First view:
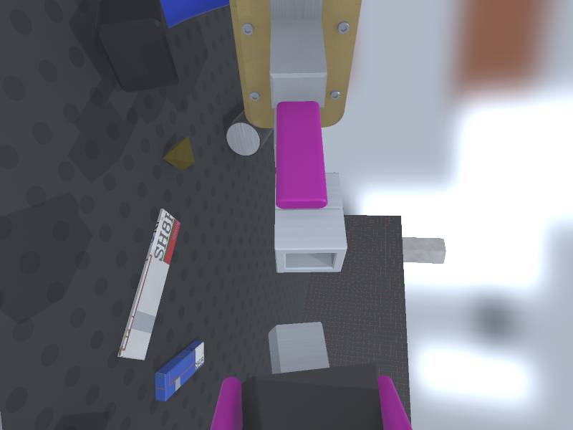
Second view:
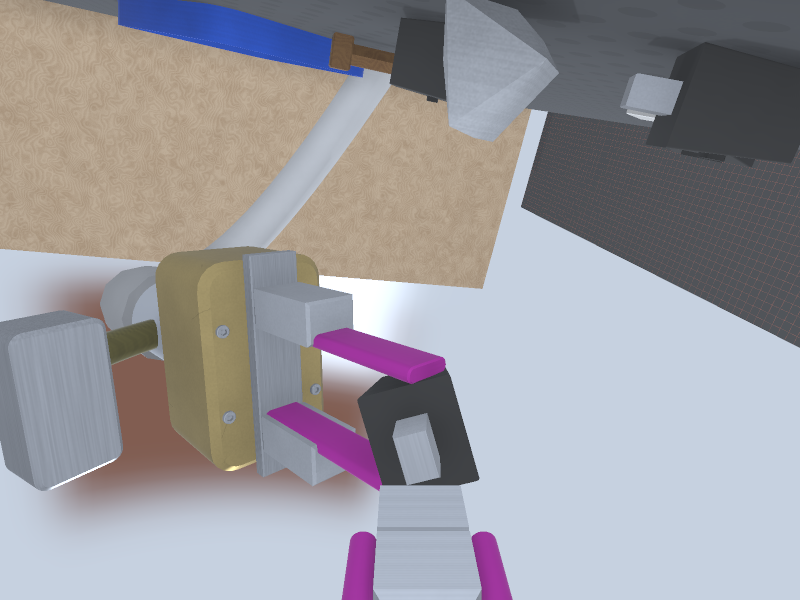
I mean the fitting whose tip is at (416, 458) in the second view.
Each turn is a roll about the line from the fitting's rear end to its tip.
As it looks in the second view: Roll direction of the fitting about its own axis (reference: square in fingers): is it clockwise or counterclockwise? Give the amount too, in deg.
17 deg counterclockwise
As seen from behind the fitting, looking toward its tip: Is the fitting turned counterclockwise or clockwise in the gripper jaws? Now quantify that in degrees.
17 deg clockwise
